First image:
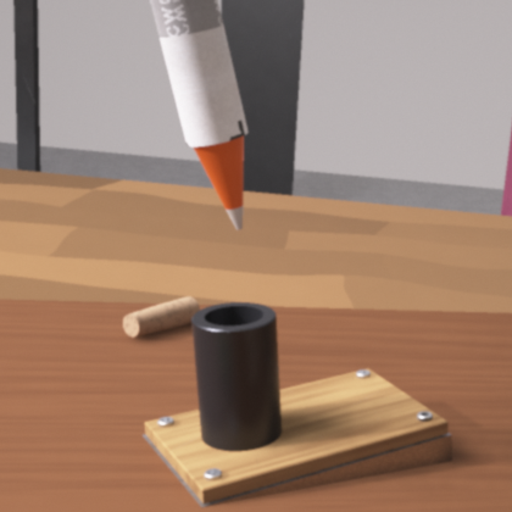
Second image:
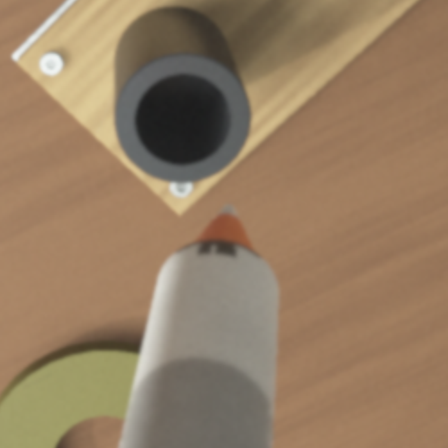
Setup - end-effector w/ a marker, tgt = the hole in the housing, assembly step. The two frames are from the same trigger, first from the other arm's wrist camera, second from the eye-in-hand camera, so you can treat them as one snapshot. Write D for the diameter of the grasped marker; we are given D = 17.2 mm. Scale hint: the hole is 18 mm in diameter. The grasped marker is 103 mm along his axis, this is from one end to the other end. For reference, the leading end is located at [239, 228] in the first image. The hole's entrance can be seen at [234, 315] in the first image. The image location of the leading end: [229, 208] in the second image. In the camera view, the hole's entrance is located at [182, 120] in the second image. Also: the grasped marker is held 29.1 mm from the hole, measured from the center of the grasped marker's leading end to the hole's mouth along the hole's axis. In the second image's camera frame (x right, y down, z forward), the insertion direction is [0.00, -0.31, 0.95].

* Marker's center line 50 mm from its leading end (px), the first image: [197, 53]
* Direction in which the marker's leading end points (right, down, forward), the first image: [0.17, 0.91, 0.38]
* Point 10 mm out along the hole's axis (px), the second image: [186, 137]
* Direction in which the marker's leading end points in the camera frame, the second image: [0.16, -0.37, 0.91]
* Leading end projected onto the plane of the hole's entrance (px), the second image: [213, 148]
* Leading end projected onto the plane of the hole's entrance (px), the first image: [245, 323]
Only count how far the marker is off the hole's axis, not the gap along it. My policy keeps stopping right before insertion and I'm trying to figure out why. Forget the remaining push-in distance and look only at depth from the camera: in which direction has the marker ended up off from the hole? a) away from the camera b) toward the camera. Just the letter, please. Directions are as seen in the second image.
a
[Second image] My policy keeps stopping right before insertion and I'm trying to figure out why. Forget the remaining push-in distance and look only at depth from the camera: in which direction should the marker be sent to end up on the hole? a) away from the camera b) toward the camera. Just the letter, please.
b
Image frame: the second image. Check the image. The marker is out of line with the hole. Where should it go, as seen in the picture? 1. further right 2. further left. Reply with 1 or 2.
2
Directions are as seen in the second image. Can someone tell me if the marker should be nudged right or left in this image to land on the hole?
It should be nudged left.
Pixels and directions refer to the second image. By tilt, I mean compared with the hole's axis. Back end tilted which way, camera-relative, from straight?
Away from the camera.
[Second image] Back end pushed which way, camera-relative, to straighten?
Toward the camera.
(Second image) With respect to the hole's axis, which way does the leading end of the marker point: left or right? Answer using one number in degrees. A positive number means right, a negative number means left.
9.6
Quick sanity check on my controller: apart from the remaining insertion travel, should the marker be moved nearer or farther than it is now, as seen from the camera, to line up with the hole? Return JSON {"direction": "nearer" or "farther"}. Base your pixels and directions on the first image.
{"direction": "farther"}
